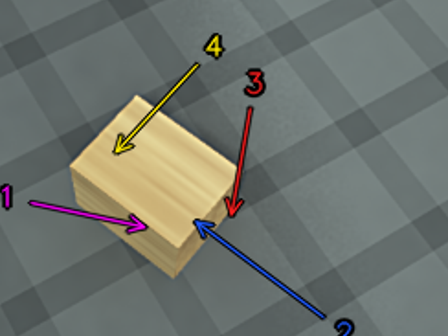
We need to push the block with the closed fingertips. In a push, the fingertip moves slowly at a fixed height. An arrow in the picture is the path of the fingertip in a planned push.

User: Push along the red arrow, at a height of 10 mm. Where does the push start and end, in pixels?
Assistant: From (250, 108) to (231, 214)

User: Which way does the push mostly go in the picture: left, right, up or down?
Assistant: down

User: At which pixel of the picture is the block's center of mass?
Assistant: (155, 188)

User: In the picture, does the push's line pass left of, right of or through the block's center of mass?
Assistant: Right of it

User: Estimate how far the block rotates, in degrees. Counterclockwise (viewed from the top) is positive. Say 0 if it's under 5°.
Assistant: -38
